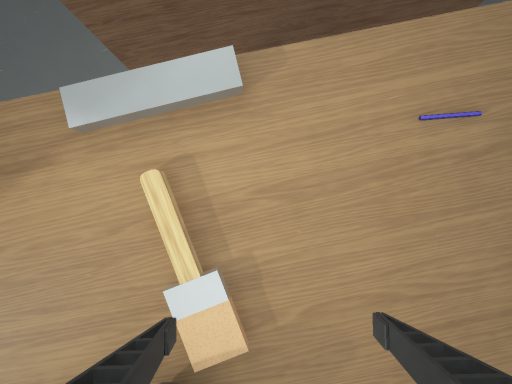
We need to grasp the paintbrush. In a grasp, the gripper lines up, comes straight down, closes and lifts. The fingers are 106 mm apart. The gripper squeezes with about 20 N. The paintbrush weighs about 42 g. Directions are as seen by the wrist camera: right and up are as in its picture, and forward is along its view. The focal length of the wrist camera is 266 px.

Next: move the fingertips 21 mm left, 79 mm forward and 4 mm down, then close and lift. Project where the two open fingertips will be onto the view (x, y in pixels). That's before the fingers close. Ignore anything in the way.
(179, 284) and (305, 282)

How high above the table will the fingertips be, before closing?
7 mm

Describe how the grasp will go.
A finger hits the paintbrush on the way in.

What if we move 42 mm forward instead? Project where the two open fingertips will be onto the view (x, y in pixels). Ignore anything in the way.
(194, 298) and (346, 294)

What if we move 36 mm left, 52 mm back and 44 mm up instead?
(25, 279) and (333, 272)
